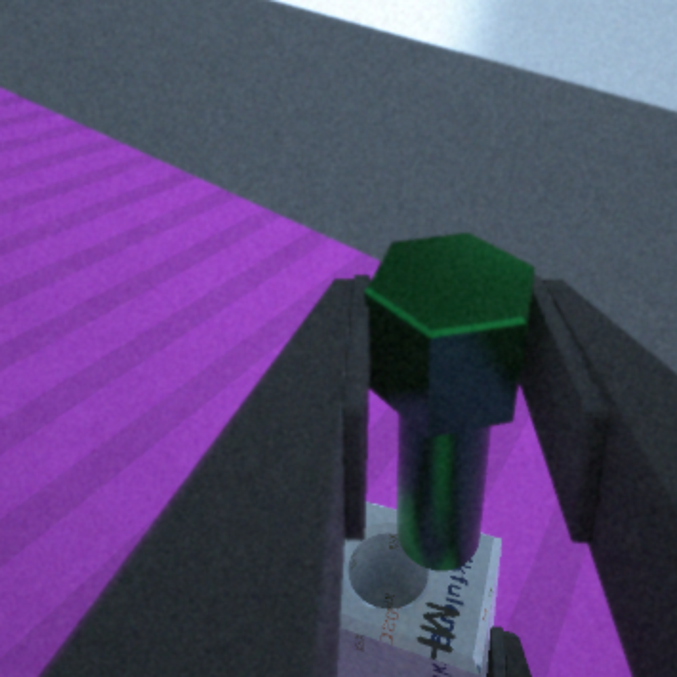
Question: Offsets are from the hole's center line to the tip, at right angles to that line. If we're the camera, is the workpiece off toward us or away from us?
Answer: toward us
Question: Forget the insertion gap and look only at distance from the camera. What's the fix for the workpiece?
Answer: Move it away from the camera.
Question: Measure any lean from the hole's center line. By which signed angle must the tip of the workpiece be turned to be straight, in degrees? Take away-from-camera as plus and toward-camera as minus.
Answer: -6.1°
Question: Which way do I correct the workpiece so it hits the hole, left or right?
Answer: left
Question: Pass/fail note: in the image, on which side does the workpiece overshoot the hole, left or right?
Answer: Right
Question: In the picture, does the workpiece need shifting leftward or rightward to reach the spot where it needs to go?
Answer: It needs shifting leftward.
